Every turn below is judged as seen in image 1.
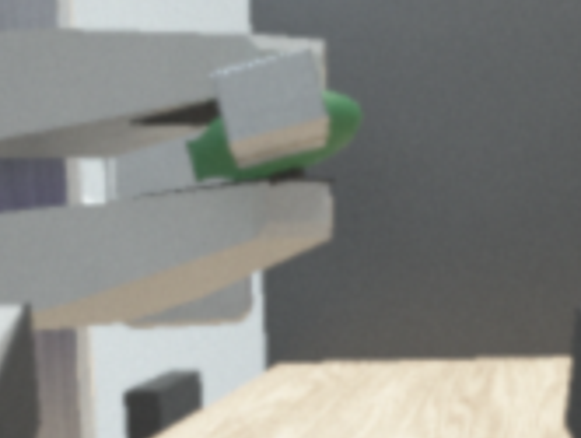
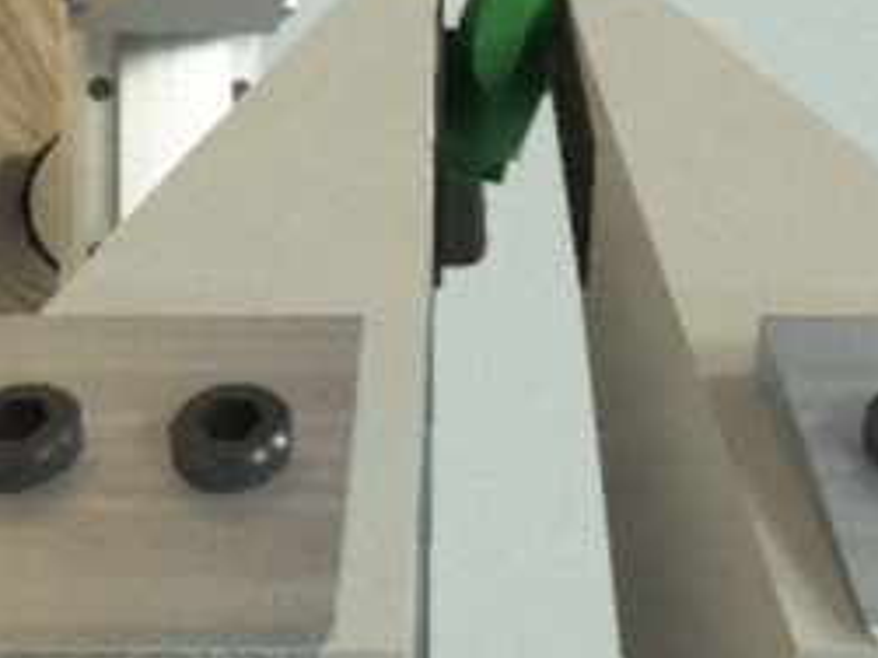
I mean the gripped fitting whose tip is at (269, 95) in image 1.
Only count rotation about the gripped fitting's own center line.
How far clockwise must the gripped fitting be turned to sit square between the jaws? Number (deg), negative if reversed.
+12
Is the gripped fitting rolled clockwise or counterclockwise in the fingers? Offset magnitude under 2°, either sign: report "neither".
counterclockwise
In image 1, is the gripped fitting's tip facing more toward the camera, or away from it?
toward
